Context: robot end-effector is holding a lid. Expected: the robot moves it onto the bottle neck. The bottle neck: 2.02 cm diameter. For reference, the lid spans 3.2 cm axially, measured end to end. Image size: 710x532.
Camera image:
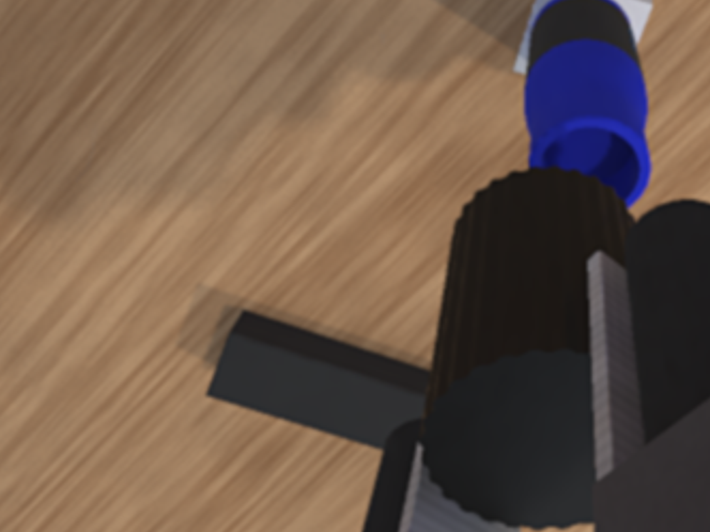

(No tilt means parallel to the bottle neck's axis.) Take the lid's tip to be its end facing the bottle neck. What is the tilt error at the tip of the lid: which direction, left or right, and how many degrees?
Left, 2°

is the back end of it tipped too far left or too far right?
right

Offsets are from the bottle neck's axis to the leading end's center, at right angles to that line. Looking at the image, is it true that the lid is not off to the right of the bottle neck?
Yes

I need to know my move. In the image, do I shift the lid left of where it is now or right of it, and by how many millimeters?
Right of it, 6.9 mm

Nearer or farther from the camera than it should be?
farther
